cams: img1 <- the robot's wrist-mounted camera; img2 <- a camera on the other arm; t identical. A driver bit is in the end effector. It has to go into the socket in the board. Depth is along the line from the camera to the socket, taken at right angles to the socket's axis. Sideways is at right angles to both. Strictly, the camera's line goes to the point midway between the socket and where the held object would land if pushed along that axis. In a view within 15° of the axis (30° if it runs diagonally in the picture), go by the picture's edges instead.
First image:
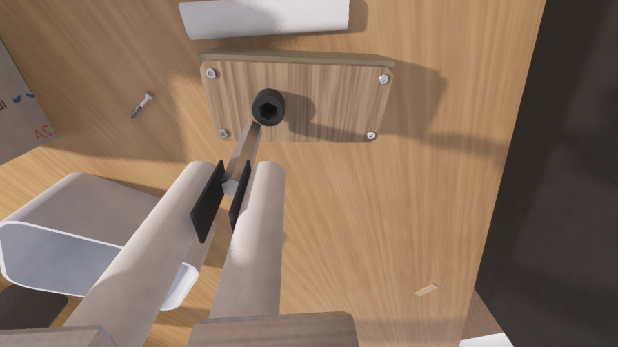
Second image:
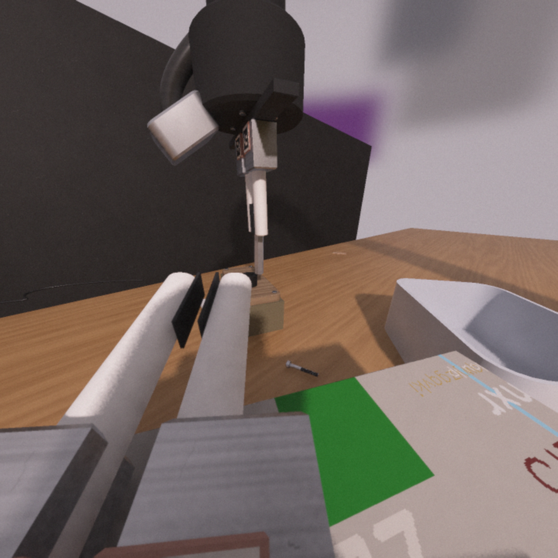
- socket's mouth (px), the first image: (268, 111)
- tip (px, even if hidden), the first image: (253, 128)
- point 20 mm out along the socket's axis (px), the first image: (264, 127)
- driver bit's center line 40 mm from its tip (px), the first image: (237, 175)
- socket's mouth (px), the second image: (249, 274)
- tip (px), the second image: (259, 273)
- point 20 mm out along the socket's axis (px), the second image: (248, 255)
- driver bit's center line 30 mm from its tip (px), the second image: (259, 244)
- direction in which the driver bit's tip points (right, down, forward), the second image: [-0.03, 0.93, 0.37]
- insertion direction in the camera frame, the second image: [-0.02, 0.93, 0.37]
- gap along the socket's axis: 2 mm
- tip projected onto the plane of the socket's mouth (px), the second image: (259, 275)
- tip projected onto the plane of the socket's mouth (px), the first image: (254, 126)

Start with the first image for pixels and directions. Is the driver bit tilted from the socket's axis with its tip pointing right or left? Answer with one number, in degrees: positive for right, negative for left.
0

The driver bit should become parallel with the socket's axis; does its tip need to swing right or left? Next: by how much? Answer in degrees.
0°

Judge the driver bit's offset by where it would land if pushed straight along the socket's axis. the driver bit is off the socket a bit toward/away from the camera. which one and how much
away, 10 mm

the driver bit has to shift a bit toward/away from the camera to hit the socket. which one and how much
toward, 10 mm

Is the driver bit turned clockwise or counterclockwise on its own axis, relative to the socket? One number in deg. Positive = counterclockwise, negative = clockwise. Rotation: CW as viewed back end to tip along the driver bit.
0

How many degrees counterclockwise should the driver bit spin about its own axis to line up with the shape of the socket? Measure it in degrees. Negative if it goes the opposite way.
0
